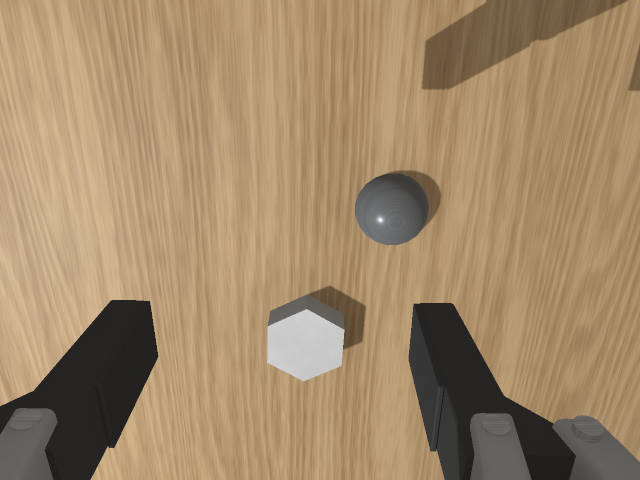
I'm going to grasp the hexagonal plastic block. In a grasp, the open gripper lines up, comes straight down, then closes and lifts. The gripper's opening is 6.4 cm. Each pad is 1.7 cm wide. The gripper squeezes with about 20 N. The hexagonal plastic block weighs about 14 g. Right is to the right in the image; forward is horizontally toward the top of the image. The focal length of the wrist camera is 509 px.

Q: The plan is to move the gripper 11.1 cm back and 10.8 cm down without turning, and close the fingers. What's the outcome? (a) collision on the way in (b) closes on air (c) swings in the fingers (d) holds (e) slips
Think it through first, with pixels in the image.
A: Open fingertips: [244, 389] and [364, 390]
Their height above the table: 0.3 cm
Way in: clear.
Between the pads: nothing. They close 0.7 cm to the side of it.
Answer: b

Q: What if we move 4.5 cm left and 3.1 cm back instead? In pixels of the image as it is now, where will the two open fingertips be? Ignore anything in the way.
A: [7, 423] and [238, 425]

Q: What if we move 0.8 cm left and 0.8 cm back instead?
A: [128, 356] and [377, 358]

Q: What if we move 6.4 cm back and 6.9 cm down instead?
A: [224, 361] and [374, 363]

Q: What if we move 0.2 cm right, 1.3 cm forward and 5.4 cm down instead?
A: [204, 205] and [394, 206]

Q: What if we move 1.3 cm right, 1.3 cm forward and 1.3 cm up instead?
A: [187, 312] and [485, 315]

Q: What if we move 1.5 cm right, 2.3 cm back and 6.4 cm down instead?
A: [252, 284] and [419, 285]
